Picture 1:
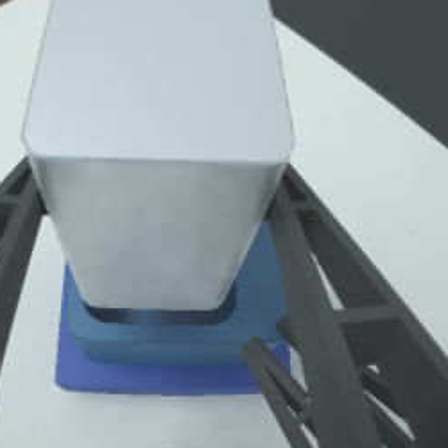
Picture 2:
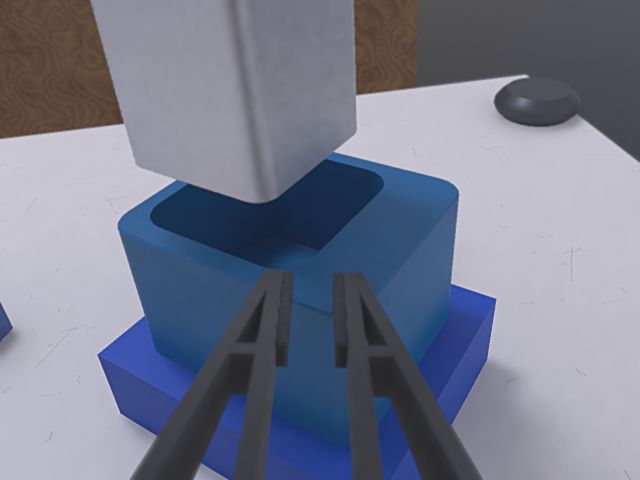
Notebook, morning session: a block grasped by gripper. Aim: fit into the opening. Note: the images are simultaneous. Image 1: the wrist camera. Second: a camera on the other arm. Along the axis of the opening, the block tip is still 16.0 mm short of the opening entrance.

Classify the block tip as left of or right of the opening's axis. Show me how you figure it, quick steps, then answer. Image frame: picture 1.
Leading end at (154, 242), opening at (160, 253)
Gap along the axis ≈ 16.0 mm
Pushed straight in, it lands at (153, 261)
Its miss has a component of 6.5 px left
Scale that way ≈ 2.98 px/mm
Offset = 6.5 / 2.98 = 2.2 mm
Final answer: Left
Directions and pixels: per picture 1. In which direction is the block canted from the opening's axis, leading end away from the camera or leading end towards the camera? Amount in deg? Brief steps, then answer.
If it were straight, the block would be seen about 23° from end-on
It's seen about 22° from end-on
Its upper end leans 23 - 22 = 1° towards the camera, so its leading end points away from the camera
Final answer: Away, 1°
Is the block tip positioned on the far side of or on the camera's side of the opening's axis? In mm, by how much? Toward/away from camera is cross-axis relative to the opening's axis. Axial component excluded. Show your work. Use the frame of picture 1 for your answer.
Picture 1: leading end at (154, 242), opening at (160, 253)
Picture 2: leading end at (248, 146), opening at (269, 197)
Let g be the gap along the axis, d the offset away from picture 1's camera, and s the offset to the right in picture 1
s ≈ -2.2 mm
In picture 1 it looks 3.2 mm out along the axis: 0.37 g + 0.93 d + 0.02 s = 3.2
In picture 2 it looks 13.3 mm out along the axis: 0.85 g + 0.39 d - 0.35 s = 13.3
Solving: g = 16.1 mm, d = -2.9 mm
Final answer: Camera's side, 2.9 mm
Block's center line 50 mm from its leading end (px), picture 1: (156, 157)
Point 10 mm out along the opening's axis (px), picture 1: (161, 242)
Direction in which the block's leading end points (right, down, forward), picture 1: [-0.02, 0.61, 0.79]
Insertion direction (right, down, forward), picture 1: [-0.02, 0.61, 0.79]
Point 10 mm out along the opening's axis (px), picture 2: (265, 164)
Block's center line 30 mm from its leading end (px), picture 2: (231, 25)
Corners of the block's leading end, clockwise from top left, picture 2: (129, 164), (237, 101), (361, 128), (264, 207)
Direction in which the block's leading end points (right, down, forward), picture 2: [0.06, 0.81, 0.59]
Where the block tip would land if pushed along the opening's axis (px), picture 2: (256, 199)
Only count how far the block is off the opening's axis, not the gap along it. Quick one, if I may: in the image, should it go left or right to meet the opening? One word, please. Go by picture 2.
right
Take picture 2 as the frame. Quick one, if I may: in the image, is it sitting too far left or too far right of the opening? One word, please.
left
